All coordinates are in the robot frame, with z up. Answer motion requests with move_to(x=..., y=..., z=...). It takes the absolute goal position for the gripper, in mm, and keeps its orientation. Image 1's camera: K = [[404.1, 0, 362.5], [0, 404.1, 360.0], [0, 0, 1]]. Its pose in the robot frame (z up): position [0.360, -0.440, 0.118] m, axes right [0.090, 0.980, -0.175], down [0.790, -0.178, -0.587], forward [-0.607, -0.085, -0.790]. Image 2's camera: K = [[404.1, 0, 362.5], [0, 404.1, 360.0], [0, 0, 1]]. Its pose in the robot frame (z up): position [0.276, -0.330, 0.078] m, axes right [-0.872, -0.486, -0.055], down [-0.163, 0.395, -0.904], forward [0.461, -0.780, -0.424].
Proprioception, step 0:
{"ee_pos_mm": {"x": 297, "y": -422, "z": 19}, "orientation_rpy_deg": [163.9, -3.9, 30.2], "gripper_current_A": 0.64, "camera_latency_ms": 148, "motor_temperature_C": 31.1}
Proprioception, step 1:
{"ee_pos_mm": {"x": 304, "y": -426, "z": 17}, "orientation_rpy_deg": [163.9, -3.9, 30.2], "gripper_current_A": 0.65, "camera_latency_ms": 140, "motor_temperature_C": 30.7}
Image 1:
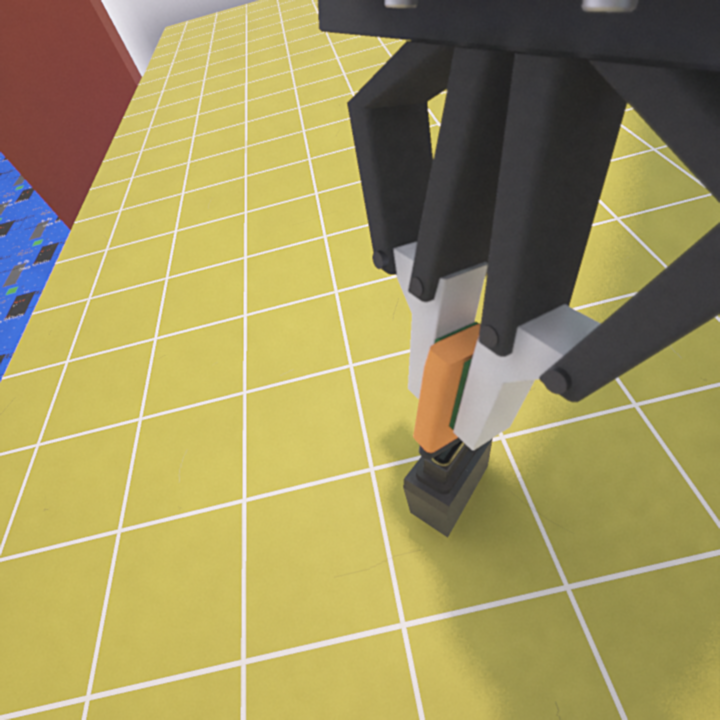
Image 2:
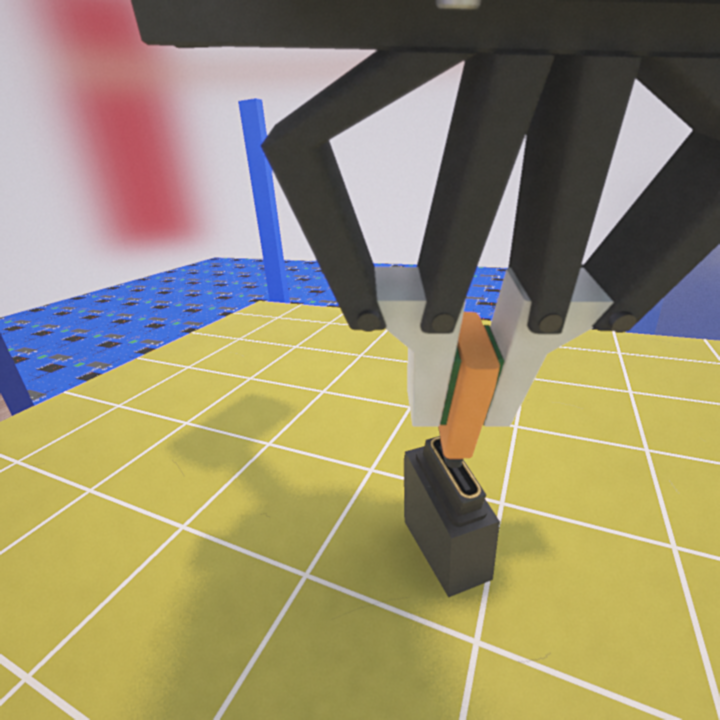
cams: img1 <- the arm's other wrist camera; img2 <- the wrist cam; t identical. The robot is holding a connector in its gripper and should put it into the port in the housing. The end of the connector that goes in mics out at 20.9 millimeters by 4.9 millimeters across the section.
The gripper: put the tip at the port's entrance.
move_to(x=301, y=-423, z=10)

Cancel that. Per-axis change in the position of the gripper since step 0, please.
{"x": 7, "y": -4, "z": -2}
